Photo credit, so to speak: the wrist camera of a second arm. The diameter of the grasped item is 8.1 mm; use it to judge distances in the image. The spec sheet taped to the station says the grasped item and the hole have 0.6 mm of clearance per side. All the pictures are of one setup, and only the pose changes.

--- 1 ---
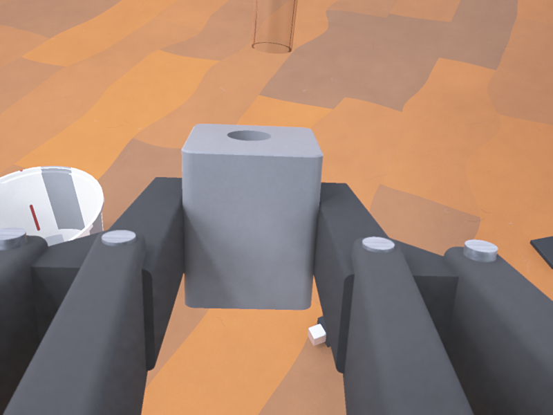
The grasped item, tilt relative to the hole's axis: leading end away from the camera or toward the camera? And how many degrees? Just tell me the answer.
Away, 10.5 degrees
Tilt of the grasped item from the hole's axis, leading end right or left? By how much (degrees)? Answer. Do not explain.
Left, 2.8 degrees
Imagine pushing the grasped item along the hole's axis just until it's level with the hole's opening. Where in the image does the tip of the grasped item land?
(268, 136)
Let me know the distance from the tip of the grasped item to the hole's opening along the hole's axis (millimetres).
18 mm

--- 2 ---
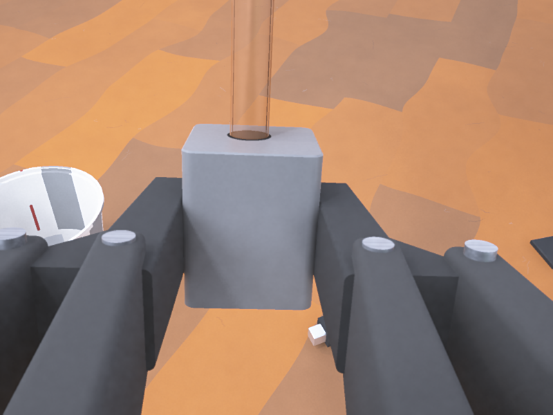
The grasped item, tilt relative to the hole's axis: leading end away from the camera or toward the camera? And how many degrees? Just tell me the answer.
0.0 degrees
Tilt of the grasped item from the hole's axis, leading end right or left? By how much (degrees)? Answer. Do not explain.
0.0 degrees
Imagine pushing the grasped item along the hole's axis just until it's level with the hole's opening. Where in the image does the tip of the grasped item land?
(249, 135)
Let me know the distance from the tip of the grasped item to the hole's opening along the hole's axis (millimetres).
0 mm

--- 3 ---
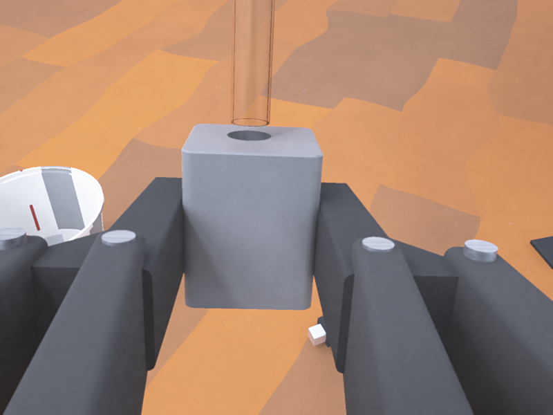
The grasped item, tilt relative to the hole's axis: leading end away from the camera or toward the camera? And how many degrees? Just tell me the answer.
Toward, 0.1 degrees
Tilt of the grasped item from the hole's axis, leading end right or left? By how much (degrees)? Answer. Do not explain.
Left, 0.1 degrees
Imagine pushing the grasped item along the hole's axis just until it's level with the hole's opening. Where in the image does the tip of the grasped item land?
(249, 136)
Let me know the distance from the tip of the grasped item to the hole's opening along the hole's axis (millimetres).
3 mm

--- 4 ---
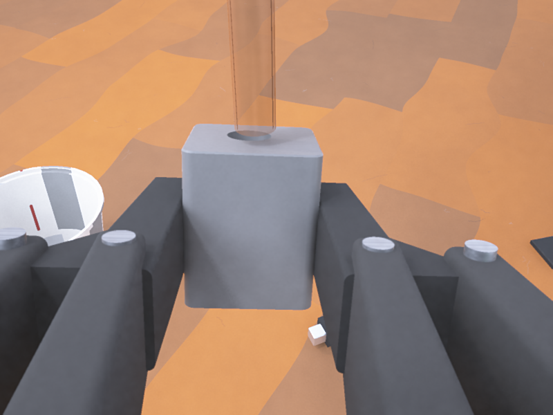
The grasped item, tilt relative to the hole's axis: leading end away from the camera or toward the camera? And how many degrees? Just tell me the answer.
Away, 12.9 degrees
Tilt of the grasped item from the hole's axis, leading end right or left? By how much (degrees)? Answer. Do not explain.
Right, 3.6 degrees
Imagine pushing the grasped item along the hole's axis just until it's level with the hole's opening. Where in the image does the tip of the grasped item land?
(254, 142)
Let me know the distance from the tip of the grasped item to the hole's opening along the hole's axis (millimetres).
3 mm

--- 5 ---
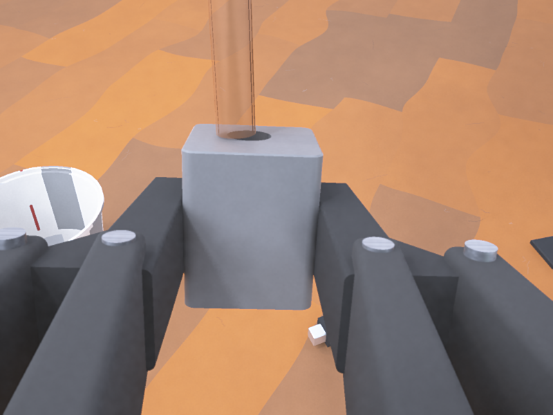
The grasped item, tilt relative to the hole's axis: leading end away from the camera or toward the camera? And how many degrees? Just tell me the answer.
Away, 3.6 degrees
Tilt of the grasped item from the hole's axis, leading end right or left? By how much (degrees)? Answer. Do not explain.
Right, 3.5 degrees
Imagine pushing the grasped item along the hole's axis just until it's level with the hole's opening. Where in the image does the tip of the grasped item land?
(235, 136)
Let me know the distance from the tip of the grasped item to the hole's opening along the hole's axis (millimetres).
1 mm
